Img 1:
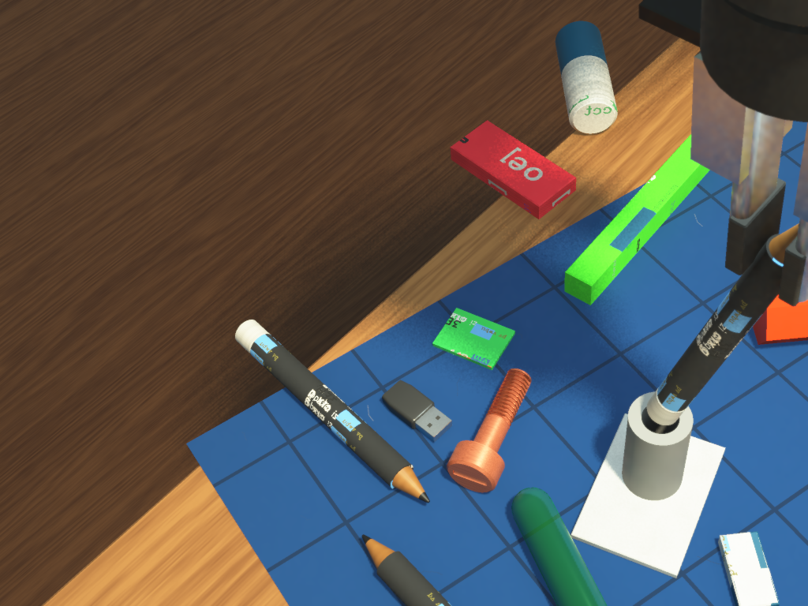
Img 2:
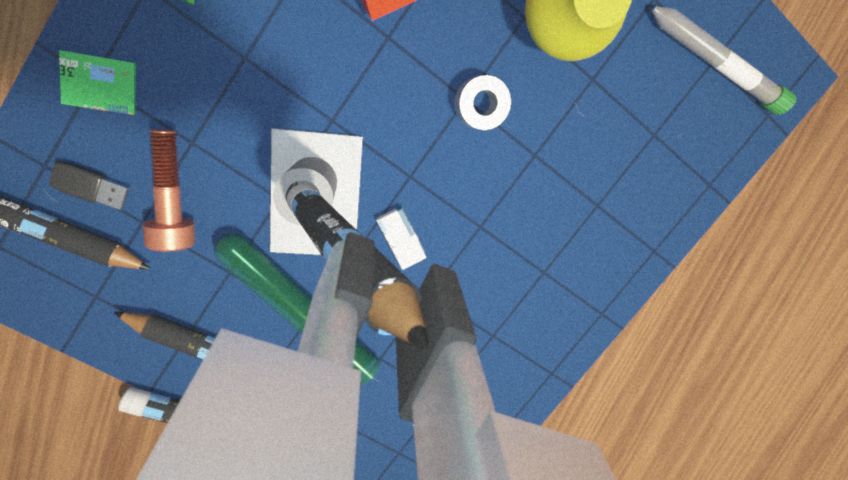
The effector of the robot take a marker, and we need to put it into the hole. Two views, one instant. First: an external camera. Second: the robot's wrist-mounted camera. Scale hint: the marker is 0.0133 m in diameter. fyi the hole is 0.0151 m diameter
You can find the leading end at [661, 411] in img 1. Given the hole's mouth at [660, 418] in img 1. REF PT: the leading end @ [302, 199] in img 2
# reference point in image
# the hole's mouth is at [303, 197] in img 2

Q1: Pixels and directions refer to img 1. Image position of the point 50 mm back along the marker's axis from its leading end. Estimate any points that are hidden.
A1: [709, 350]
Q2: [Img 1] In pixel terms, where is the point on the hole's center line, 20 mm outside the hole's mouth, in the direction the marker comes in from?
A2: [664, 389]
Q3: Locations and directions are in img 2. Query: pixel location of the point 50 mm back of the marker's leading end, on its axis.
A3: [328, 229]
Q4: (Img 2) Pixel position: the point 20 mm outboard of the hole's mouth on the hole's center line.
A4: [297, 207]
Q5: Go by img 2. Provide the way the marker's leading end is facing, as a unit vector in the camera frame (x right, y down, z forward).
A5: [-0.40, -0.28, 0.87]
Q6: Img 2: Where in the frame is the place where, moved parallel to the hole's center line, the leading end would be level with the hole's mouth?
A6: [303, 197]
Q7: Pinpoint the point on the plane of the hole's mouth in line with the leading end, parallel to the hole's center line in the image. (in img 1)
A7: [660, 417]
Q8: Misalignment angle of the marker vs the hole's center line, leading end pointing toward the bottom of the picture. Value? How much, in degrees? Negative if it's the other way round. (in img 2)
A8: -1
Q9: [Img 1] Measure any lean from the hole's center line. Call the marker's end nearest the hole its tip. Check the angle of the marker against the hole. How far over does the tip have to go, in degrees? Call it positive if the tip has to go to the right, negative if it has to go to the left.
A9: +16°
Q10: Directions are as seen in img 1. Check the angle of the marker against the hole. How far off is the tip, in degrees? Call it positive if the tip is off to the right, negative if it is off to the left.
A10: -16°
